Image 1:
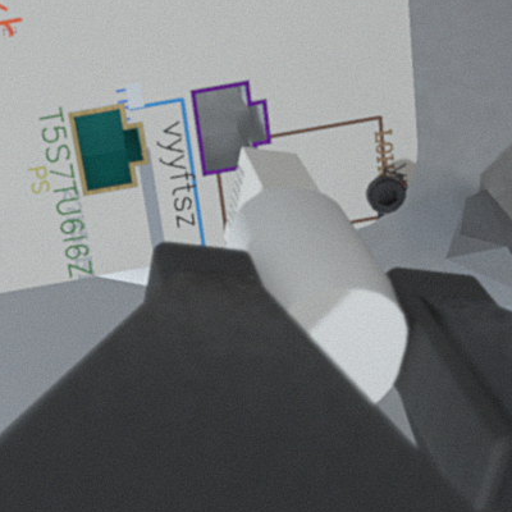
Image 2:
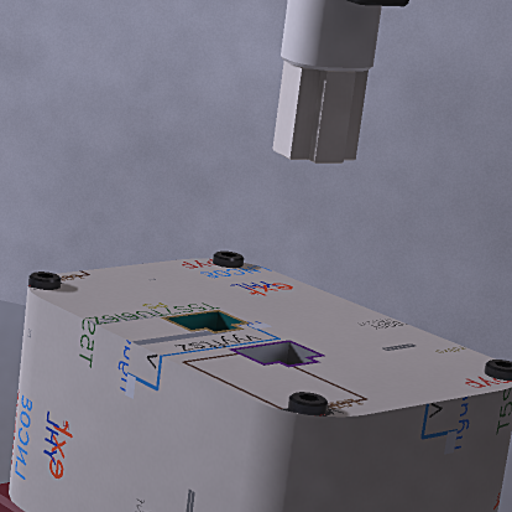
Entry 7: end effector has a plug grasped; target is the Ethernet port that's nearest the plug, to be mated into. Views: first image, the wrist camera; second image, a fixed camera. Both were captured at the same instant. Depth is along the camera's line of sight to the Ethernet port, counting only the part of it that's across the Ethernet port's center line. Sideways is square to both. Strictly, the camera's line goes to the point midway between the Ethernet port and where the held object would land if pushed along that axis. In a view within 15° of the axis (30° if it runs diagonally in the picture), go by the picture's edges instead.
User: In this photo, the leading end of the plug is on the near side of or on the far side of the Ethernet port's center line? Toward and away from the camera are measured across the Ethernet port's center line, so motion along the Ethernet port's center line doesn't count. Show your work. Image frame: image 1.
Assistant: Image 1: tip at [259, 194], Ethernet port at [225, 129]
Image 2: tip at [313, 155], Ethernet port at [277, 352]
Let g be the gap along the axis, d the offset away from image 1's camera, and s the offset to the right in image 1
s ≈ 0.2 mm
In image 1 it looks 8.8 mm out along the axis: 0.36 g + 0.93 d = 8.8
In image 2 it looks 32.3 mm out along the axis: 0.96 g - 0.26 d - 0.14 s = 32.3
Solving: g = 32.8 mm, d = -3.2 mm
=> near side

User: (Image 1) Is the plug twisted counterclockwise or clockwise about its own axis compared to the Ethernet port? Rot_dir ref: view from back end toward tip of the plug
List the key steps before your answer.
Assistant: Across its tip, its midline runs from [223, 190] to [294, 198]
Matched to the Ethernet port, that would run from [223, 200] to [295, 188]
So it's rolled about 18° clockwise
=> clockwise
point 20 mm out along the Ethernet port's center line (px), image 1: [249, 177]
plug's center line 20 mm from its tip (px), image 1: [295, 267]
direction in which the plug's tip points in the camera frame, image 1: [-0.06, -0.37, 0.93]
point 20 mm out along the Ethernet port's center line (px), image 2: [292, 236]
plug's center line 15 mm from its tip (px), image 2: [326, 63]
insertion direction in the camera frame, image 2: [-0.07, 0.95, 0.31]
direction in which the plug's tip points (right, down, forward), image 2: [-0.07, 0.95, 0.31]
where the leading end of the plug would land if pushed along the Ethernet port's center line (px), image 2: [287, 349]
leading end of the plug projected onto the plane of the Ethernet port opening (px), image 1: [217, 110]
